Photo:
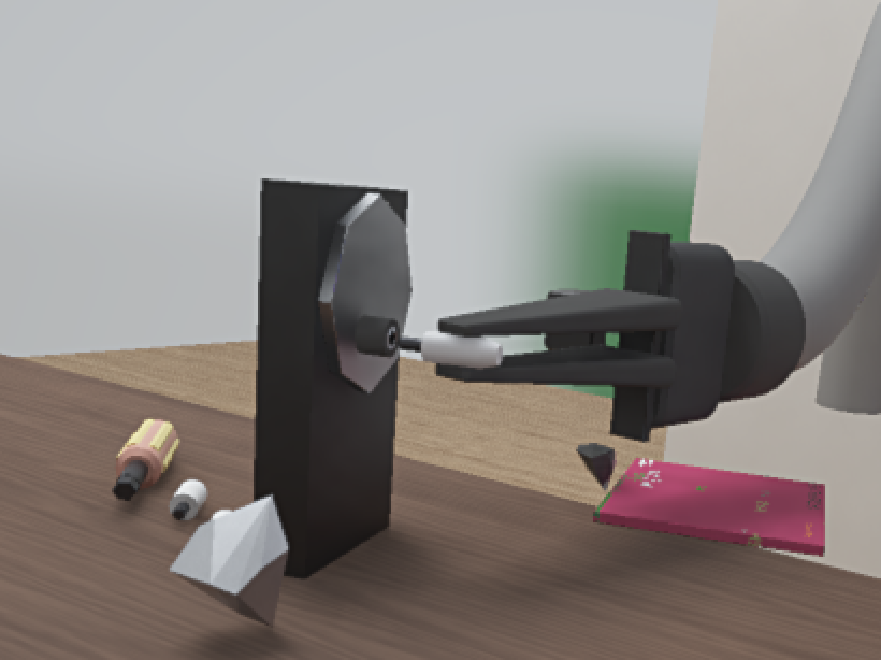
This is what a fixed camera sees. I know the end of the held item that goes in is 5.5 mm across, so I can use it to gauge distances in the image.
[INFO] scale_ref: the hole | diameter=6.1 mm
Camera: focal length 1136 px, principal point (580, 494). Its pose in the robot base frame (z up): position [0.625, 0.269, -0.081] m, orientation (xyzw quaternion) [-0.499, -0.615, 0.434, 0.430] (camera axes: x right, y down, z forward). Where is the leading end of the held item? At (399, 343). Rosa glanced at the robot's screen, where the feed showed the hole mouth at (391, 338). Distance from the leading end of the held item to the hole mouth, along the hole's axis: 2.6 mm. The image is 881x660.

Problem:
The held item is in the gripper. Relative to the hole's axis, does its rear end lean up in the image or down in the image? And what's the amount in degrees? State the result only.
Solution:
1° up
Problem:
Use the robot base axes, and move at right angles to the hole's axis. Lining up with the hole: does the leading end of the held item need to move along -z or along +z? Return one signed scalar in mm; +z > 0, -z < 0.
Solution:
1.7
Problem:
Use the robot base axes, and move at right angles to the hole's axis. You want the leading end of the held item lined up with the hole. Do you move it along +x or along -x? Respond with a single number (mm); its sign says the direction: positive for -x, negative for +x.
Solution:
-2.0
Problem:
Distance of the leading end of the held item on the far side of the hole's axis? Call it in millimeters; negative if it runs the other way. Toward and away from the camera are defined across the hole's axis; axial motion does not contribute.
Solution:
2.3
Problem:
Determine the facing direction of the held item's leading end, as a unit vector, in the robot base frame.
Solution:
[-0.09, -1.00, -0.01]
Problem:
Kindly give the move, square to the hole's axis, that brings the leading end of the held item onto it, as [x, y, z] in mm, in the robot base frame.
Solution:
[2.0, -0.2, 1.7]
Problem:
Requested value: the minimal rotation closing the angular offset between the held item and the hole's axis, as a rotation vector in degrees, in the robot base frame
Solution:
[0, 0, -1]
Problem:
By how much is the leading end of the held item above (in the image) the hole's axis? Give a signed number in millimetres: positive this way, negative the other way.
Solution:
-1.4
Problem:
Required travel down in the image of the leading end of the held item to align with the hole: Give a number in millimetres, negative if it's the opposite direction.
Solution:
-1.4
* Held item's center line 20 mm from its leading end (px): (448, 348)
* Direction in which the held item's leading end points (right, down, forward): [-0.97, -0.14, 0.20]
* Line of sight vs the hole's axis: 68°
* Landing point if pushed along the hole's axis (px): (393, 342)
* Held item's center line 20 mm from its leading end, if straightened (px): (448, 349)
